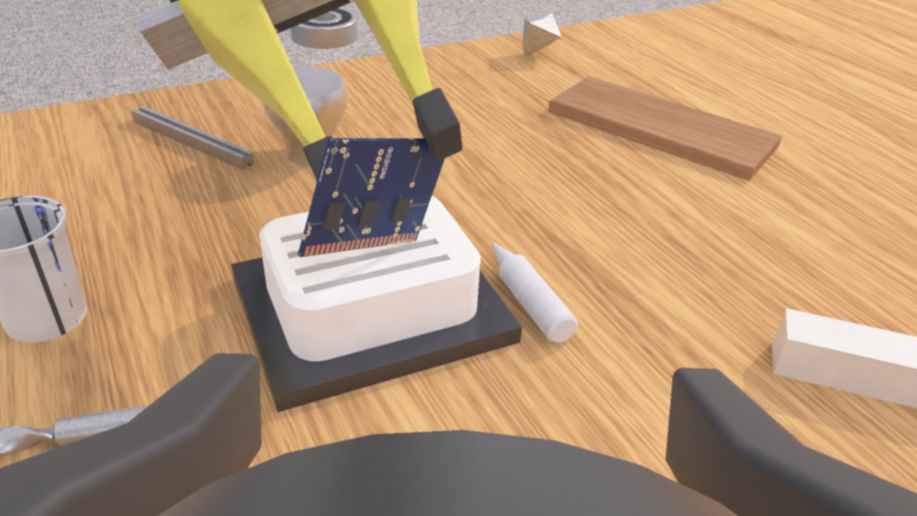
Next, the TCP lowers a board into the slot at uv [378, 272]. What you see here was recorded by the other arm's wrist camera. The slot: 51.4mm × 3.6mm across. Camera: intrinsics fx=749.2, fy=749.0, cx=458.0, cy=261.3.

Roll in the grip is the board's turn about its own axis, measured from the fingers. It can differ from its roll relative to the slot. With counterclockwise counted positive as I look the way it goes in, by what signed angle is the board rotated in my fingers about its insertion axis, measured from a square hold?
23°
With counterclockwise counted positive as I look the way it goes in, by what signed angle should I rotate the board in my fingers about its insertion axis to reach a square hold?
-23°
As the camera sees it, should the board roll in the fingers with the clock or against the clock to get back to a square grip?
with the clock
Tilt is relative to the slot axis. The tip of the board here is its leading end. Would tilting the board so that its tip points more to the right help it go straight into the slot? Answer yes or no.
yes
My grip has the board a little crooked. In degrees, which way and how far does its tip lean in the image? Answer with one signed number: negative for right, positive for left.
17°
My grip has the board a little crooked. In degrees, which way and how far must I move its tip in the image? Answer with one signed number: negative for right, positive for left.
-17°
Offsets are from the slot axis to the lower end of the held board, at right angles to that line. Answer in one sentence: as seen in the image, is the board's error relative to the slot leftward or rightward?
Its error is leftward.
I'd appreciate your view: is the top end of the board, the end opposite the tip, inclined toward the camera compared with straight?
No
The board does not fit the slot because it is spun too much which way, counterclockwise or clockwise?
counterclockwise
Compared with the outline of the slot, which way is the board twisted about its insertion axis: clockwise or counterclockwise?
It's twisted counterclockwise.
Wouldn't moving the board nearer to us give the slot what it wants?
Yes
